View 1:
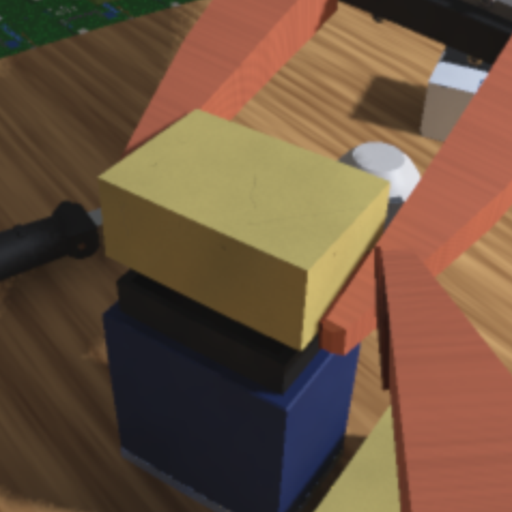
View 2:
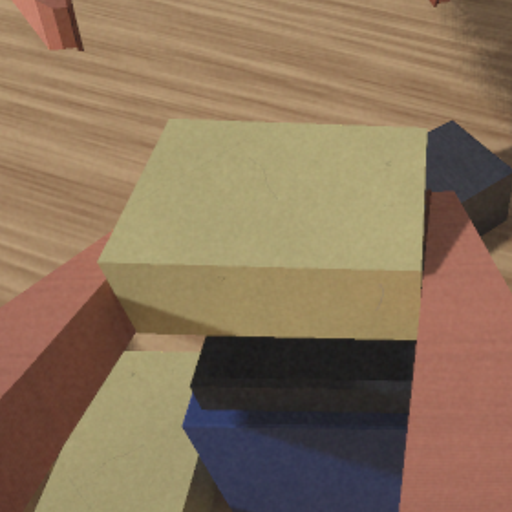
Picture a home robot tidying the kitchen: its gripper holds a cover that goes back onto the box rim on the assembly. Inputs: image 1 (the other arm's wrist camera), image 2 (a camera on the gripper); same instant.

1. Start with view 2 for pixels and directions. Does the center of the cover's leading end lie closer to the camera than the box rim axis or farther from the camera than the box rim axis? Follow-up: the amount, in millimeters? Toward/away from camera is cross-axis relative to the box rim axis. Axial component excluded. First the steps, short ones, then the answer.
View 2: bottom at [296, 260], box rim at [325, 317]
View 1: bottom at [242, 258], box rim at [234, 283]
Let g be the gap along the axis, d the offset away from view 2's camera, and s the offset to the right in view 2
s ≈ -3.7 mm
In view 2 it looks 13.3 mm out along the axis: 0.54 g + 0.84 d + 0.02 s = 13.3
In view 1 it looks 6.2 mm out along the axis: 0.73 g - 0.65 d + 0.18 s = 6.2
Solving: g = 15.0 mm, d = 6.3 mm
Answer: 6.3 mm farther

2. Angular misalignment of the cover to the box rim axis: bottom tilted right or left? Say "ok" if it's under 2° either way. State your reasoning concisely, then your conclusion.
Bottom at [296, 260]
20 mm back along its center line: [284, 199]
If it were straight, that would be at [284, 198]
The difference has a component of 0.5 px right
At about 5.26 px/mm, that's 0.5 / 5.26 = 0.1 mm
Its upper end leans asin(0.1 / 20) = 0° that way
Answer: ok

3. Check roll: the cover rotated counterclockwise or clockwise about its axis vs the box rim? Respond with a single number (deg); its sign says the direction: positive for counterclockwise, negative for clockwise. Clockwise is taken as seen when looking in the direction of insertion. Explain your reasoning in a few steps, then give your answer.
Across its bottom, its midline runs from [169, 256] to [422, 263]
Matched to the box rim, that would run from [169, 256] to [422, 263]
So it's rolled about 0°
Answer: 0
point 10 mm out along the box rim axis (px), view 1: [235, 254]
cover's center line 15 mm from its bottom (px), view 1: [244, 209]
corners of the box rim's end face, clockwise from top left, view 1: [116, 280], [193, 215], [352, 285], [284, 366]
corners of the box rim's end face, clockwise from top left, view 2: [231, 255], [438, 259], [436, 390], [189, 386]
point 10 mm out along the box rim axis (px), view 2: [321, 292]
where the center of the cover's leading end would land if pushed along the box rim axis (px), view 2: [305, 298]
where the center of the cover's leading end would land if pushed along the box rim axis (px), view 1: [241, 302]
